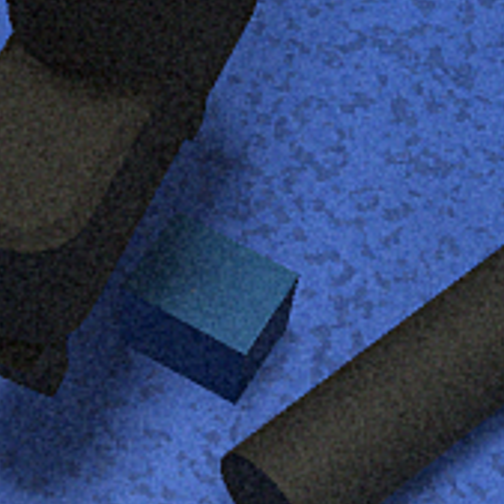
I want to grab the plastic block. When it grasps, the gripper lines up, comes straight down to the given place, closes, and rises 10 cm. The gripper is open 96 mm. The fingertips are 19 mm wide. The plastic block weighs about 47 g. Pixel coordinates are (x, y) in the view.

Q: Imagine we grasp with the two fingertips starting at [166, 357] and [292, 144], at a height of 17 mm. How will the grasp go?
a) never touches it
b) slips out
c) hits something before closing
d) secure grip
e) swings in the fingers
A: d
